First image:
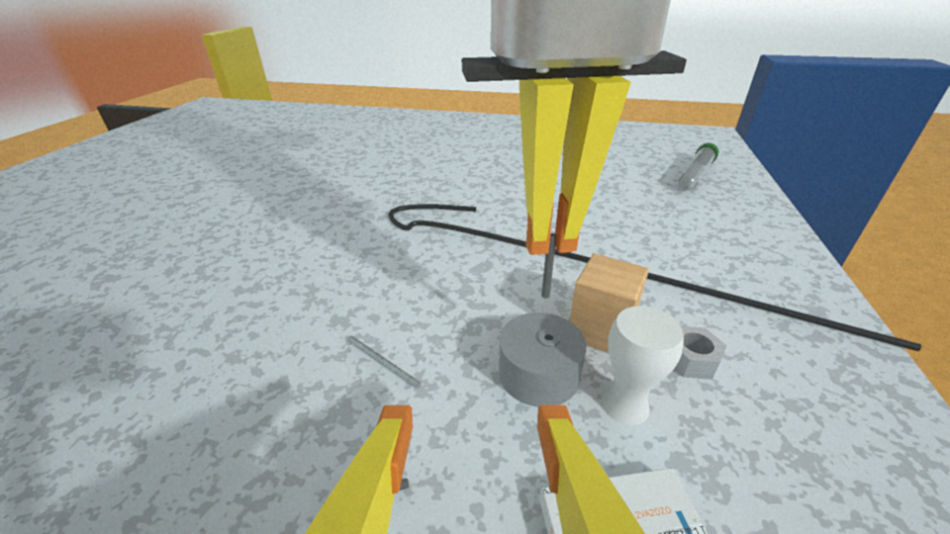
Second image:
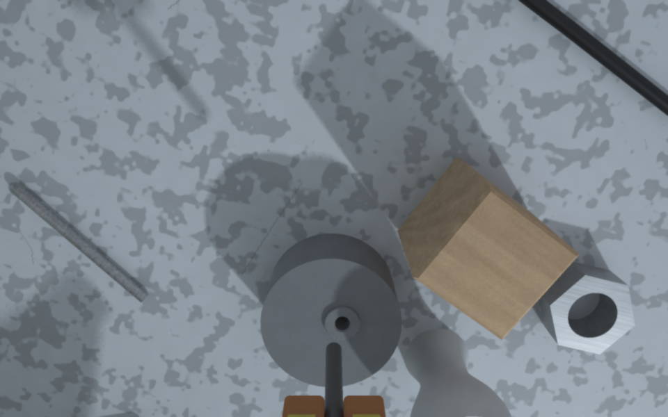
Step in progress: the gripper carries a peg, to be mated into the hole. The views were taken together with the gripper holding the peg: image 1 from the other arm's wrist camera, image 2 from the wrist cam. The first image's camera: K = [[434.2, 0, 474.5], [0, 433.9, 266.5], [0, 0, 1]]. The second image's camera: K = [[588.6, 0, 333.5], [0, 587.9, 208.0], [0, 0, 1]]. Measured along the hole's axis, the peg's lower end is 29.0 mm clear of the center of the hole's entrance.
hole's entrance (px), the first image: (549, 336)
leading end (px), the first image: (545, 296)
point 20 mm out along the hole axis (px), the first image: (551, 313)
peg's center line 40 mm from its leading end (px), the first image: (551, 240)
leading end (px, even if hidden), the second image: (333, 348)
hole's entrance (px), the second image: (342, 324)
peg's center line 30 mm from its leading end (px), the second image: (333, 399)
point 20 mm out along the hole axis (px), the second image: (343, 350)
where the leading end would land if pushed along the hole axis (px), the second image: (333, 310)
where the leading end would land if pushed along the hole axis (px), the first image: (541, 331)
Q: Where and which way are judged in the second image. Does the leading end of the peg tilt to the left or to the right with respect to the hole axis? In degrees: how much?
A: 0 deg
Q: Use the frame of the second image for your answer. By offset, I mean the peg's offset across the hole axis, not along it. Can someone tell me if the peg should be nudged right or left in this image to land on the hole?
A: It should be nudged right.
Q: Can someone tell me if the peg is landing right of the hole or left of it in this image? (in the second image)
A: It's landing left of it.
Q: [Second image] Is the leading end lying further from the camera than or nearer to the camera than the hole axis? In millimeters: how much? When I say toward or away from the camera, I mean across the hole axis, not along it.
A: nearer, 5.8 mm
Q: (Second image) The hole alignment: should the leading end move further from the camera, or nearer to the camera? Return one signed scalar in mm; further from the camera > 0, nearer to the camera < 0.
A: 5.8
